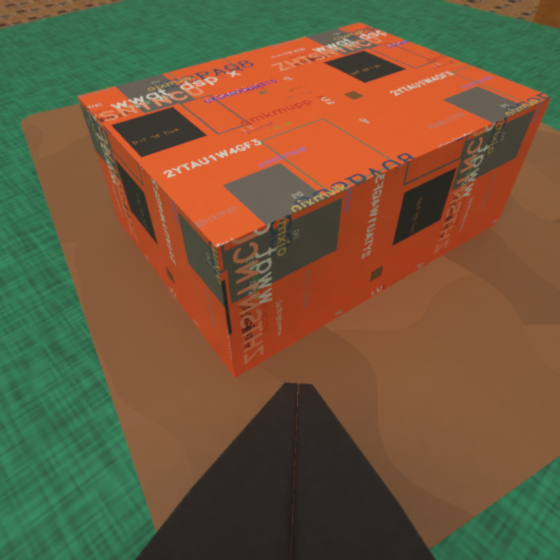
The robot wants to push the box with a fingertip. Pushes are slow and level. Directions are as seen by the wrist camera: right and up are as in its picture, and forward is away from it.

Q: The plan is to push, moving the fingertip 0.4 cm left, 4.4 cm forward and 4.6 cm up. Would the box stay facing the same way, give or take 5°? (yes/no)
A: no

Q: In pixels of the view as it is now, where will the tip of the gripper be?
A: [285, 258]

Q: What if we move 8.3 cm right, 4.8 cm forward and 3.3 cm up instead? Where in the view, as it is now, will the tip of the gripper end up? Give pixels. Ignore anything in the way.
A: [484, 287]

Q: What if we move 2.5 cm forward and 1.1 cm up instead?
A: [295, 346]

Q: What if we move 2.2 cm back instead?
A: [301, 411]

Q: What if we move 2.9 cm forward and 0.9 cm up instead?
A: [295, 349]
